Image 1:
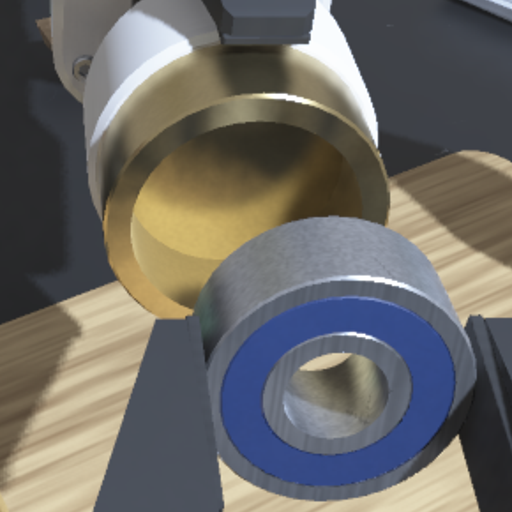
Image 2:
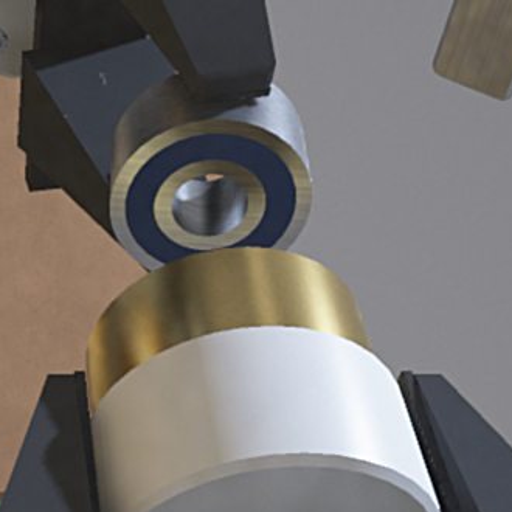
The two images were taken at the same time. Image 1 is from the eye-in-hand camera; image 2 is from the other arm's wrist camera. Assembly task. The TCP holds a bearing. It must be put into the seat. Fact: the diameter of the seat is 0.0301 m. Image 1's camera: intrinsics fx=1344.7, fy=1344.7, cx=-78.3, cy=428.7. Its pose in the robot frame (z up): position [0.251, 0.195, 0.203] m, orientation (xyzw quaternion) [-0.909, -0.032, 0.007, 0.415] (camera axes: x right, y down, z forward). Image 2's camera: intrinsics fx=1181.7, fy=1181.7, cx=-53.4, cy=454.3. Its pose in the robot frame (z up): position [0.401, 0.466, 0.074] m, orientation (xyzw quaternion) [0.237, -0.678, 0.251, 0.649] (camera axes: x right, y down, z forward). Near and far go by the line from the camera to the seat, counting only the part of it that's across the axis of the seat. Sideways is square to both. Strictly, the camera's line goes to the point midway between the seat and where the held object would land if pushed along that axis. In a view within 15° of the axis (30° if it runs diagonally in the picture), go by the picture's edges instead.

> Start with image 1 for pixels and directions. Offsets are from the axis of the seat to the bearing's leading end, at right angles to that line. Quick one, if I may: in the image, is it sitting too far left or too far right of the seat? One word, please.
right

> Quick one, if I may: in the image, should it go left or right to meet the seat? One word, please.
left

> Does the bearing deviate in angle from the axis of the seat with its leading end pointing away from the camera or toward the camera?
away

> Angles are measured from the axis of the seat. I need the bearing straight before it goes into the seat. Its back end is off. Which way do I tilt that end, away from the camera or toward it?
Away from the camera.
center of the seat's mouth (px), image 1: (245, 224)
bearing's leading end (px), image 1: (316, 330)
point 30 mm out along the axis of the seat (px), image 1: (277, 363)
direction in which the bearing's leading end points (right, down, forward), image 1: [0.09, -0.57, 0.82]
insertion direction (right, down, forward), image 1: [0.06, -0.65, 0.76]
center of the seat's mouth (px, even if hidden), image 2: (220, 350)
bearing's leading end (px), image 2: (209, 206)
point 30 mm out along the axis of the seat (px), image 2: (191, 212)
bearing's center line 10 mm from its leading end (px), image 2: (206, 167)
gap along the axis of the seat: 25.1 mm
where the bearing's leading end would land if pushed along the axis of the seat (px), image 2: (236, 323)
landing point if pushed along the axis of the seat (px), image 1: (284, 216)
